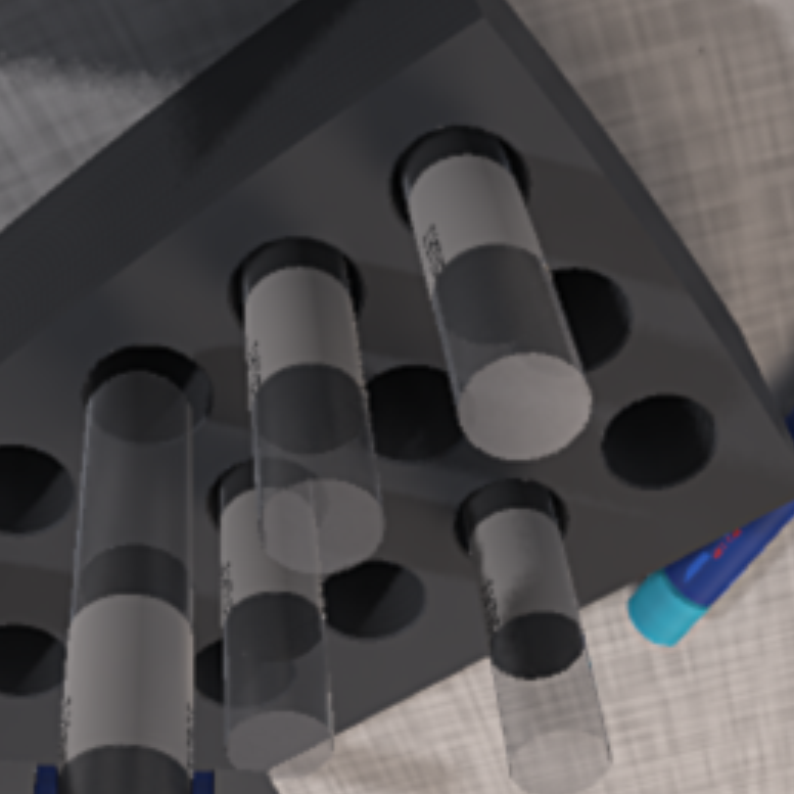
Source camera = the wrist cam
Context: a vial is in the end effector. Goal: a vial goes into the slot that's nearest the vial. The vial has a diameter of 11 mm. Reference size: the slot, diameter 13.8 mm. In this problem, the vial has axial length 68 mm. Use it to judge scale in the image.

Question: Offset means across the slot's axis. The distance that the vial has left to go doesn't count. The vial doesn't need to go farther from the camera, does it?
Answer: Yes, it does.
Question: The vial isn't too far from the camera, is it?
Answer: No, it isn't.
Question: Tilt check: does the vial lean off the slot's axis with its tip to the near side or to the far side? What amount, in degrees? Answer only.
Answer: 0°
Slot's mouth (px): [147, 396]
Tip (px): [139, 409]
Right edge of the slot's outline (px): [210, 399]
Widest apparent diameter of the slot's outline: 125 px
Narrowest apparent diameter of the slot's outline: 98 px
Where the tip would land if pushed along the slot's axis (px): [140, 370]
